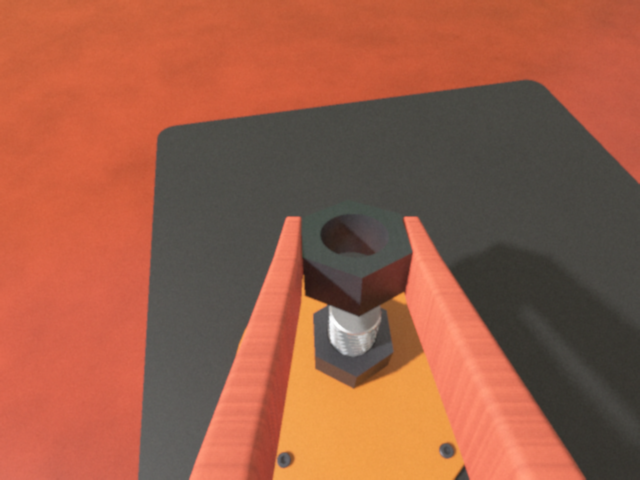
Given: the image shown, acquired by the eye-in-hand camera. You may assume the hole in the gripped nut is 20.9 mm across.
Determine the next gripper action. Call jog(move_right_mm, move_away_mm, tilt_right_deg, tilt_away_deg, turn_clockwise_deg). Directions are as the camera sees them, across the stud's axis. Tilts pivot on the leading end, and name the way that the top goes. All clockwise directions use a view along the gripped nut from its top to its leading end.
jog(3.0, -2.6, 3, -13, 0)
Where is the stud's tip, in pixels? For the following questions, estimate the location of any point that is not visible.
[355, 309]
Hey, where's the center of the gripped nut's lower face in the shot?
[352, 273]
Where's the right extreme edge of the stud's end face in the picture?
[379, 313]
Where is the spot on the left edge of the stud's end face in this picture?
[331, 305]
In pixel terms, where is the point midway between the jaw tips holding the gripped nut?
[351, 242]
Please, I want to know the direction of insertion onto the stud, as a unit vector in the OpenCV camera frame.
[0.00, 0.59, 0.81]
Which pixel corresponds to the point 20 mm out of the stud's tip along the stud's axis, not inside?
[360, 282]
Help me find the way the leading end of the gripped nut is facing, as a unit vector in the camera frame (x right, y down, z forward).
[0.02, 0.76, 0.65]
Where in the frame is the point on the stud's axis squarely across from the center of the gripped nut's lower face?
[360, 281]
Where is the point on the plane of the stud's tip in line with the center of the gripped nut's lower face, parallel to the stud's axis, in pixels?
[348, 302]
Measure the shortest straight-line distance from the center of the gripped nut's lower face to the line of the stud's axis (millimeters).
4.0 mm
